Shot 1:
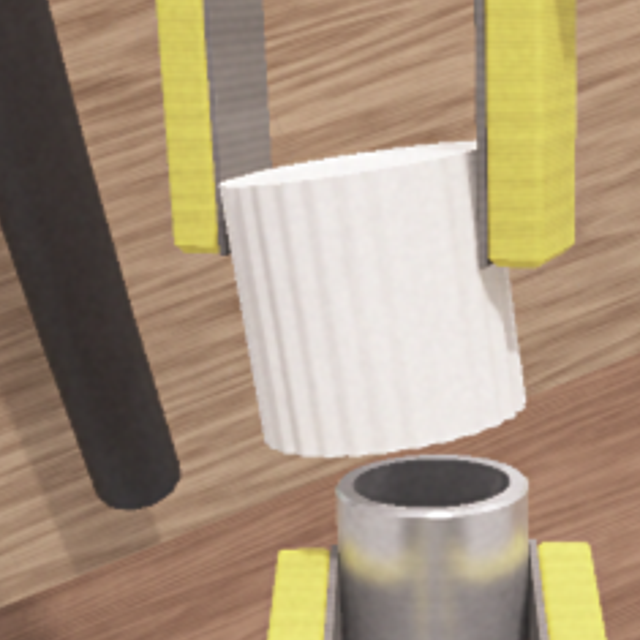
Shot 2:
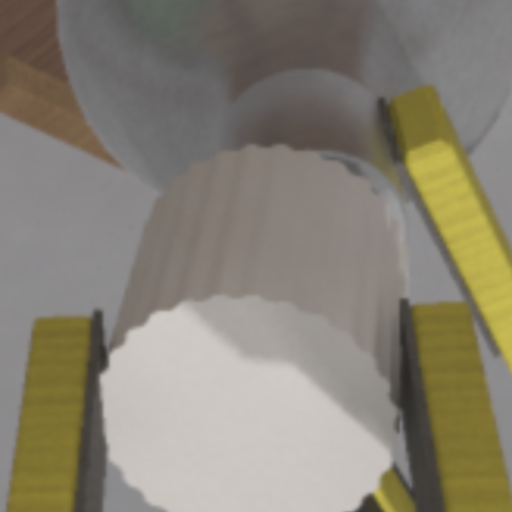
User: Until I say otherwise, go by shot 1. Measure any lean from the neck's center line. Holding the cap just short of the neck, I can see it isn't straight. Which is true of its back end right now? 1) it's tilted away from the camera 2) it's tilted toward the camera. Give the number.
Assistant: 1

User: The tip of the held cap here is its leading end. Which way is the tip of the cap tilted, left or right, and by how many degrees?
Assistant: Right, 7 degrees

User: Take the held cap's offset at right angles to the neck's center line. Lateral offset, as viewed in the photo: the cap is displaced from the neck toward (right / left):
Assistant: Left

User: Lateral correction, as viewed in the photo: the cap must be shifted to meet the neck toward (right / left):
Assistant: Right

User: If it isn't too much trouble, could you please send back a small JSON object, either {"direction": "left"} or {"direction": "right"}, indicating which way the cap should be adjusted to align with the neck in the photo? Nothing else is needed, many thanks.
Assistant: {"direction": "right"}

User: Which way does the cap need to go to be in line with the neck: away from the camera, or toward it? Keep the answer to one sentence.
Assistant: It needs to go toward the camera.

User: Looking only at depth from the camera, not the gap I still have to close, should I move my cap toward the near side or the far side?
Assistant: Toward the near side.

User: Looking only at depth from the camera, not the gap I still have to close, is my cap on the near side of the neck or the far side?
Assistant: It's on the far side.
